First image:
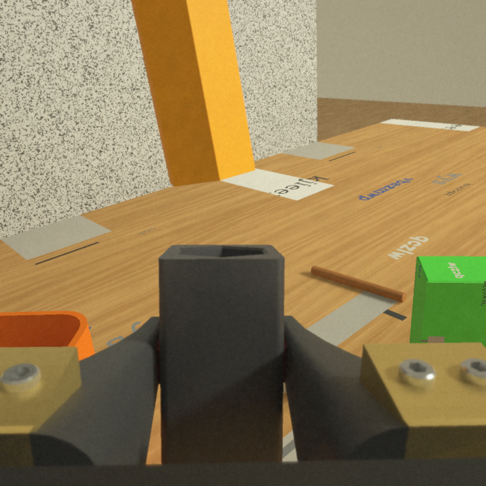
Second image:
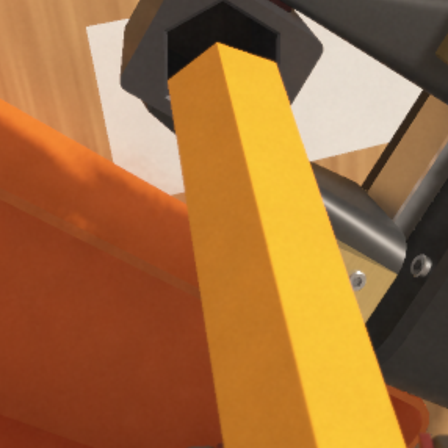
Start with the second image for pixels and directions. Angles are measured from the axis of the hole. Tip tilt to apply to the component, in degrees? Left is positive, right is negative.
-1.8°

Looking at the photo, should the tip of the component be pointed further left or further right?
It should be pointed further right.

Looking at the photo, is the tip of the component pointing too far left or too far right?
It's pointing too far left.

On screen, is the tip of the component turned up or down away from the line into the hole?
up

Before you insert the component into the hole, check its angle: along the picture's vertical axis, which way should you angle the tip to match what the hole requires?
Down

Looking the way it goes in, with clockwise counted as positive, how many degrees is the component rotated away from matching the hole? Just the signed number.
-10.4

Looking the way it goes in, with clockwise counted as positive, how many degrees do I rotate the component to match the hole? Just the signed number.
+10.4

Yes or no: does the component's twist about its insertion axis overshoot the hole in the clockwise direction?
No

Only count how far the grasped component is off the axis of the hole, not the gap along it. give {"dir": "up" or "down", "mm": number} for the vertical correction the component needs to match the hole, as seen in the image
{"dir": "up", "mm": 2.3}

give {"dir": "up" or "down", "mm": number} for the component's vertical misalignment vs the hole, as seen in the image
{"dir": "down", "mm": 2.3}

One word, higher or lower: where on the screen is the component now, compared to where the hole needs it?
lower
